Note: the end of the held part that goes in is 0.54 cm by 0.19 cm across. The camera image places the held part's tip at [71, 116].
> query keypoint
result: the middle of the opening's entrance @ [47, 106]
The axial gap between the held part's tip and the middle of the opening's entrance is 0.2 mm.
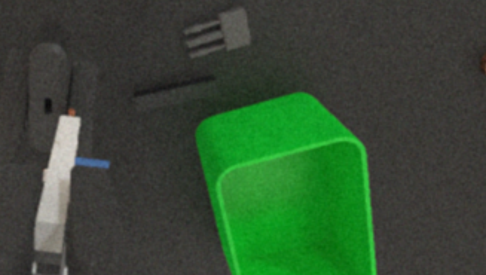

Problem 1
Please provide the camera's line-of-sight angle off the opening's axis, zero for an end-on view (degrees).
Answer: 22°
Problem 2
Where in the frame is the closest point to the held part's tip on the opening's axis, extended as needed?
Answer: [47, 106]
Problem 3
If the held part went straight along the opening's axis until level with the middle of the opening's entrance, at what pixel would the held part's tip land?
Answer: [71, 115]
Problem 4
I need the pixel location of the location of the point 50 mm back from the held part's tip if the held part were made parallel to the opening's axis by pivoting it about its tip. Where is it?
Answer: [69, 194]
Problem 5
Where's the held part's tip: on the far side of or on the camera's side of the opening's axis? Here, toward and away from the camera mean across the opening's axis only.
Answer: Far side
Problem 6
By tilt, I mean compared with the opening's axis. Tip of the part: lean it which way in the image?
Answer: Left
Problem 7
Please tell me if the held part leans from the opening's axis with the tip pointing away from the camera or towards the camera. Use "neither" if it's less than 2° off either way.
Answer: neither
